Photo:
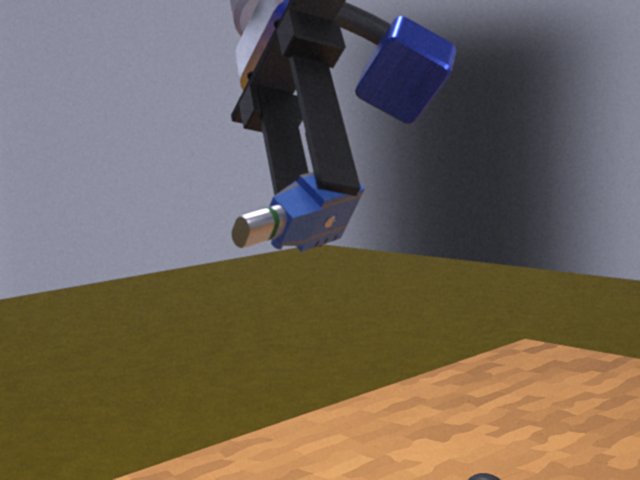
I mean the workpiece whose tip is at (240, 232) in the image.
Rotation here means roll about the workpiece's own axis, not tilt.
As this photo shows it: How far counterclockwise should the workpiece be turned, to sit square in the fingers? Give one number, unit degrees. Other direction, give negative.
-8
